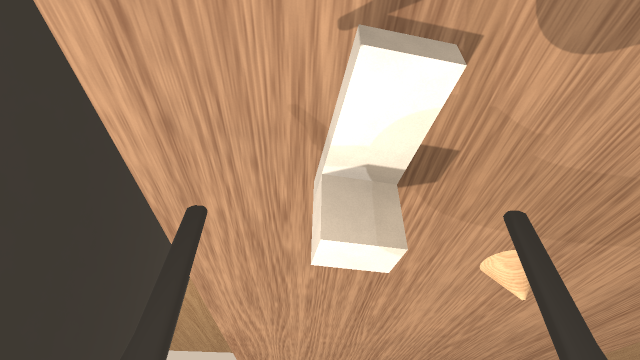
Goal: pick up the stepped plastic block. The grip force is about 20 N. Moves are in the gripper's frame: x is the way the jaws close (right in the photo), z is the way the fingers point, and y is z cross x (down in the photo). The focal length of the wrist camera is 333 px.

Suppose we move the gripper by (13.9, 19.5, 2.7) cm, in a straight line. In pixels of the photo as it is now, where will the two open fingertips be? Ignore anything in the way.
(448, 324) and (564, 326)

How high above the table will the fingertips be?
5.5 cm

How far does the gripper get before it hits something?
All the way
